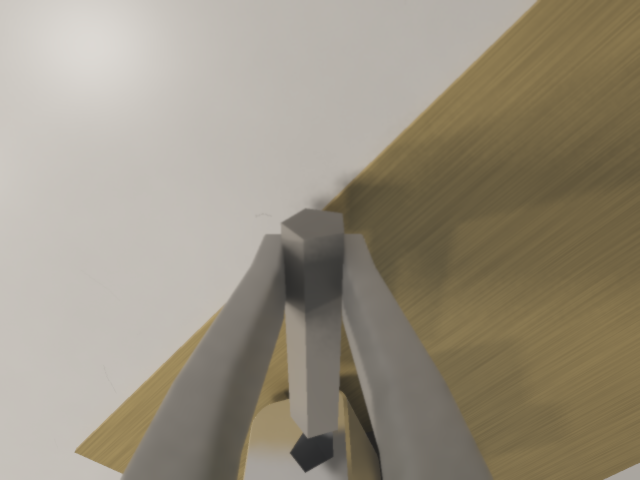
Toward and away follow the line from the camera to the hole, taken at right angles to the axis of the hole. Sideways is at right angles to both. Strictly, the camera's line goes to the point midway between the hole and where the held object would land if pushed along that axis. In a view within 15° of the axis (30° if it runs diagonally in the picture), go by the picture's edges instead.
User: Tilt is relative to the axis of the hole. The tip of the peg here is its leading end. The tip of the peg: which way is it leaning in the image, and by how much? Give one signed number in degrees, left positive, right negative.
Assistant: 18.9°
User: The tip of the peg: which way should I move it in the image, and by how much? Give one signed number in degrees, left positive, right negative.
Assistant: -18.9°
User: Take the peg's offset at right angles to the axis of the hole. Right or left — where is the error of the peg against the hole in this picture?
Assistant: Right
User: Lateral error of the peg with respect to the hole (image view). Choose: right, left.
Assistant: Right
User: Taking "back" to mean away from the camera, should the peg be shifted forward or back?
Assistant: forward
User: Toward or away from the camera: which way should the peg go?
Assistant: Toward the camera
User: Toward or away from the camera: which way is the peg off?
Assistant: Away from the camera
